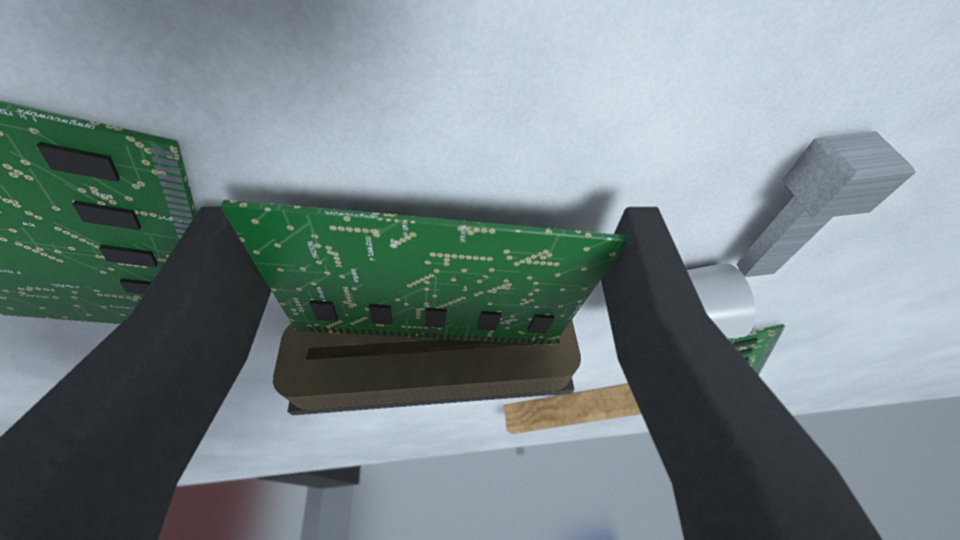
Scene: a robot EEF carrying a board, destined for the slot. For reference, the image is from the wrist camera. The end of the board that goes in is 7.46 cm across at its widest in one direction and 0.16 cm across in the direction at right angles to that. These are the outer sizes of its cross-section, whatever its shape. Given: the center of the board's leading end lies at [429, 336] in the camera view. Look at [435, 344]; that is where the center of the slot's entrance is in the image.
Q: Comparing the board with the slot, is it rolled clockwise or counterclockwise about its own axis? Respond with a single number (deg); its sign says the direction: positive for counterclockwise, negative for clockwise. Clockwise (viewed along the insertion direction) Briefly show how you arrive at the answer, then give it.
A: Across its leading end, its midline runs from [302, 329] to [548, 342]
Matched to the slot, that would run from [300, 339] to [546, 333]
So it's rolled about 5° clockwise
Final answer: -5

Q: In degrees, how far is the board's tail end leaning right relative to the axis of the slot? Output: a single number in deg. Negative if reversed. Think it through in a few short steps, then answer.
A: Leading end at [429, 336]
50 mm back along its center line: [436, 224]
If it were straight, that would be at [409, 224]
The difference has a component of 26.9 px right
At about 5.42 px/mm, that's 26.9 / 5.42 = 5.0 mm
Its tail end leans asin(5.0 / 50) = 6° that way, so its leading end points left
Final answer: 6

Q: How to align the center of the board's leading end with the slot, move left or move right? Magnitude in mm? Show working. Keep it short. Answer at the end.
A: Leading end at [429, 336], slot at [435, 344]
Gap along the axis ≈ 6.7 mm
Pushed straight in, it lands at [431, 345]
Its miss has a component of 4.3 px left
Scale that way ≈ 3.29 px/mm
Offset = 4.3 / 3.29 = 1.3 mm
Final answer: Right, 1.3 mm

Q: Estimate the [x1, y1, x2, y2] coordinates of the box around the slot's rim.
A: [306, 331, 559, 359]

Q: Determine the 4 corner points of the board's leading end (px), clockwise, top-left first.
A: [303, 326], [547, 340], [548, 345], [301, 331]

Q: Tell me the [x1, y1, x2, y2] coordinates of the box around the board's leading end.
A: [301, 326, 548, 345]

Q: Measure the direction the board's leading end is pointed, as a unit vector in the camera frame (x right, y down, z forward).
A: [-0.13, 0.56, 0.82]

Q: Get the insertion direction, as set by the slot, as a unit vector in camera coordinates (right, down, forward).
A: [-0.03, 0.56, 0.83]

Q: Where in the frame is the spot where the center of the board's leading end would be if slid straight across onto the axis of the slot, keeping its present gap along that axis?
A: [434, 335]
